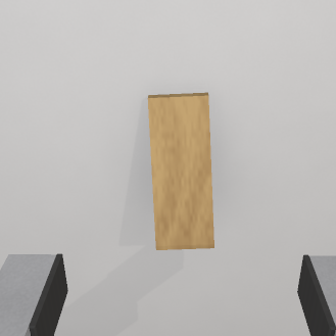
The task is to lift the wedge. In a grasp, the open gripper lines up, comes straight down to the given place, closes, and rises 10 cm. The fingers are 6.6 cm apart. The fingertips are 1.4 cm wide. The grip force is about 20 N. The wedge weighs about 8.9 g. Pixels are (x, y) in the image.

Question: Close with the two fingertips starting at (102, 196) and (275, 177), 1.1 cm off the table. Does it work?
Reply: Yes.
